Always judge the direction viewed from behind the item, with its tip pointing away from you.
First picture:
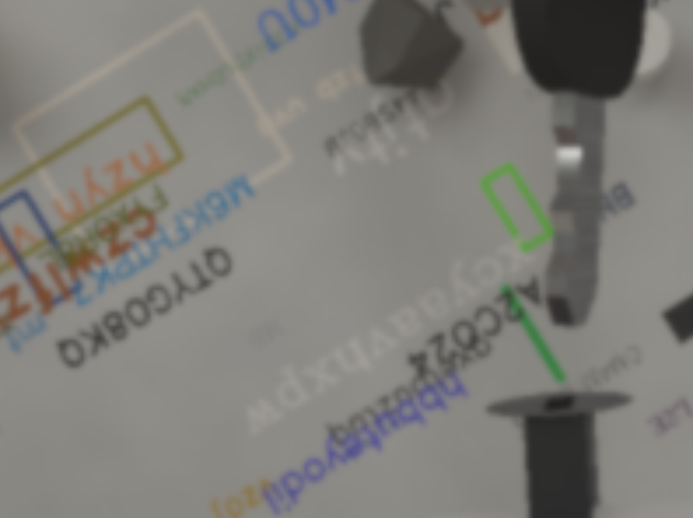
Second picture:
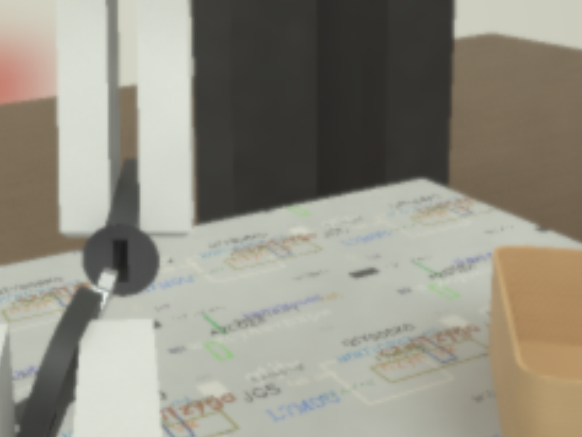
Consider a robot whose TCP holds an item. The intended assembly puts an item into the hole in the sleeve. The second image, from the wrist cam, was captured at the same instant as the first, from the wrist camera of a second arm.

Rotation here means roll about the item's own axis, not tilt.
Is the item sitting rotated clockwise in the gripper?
yes
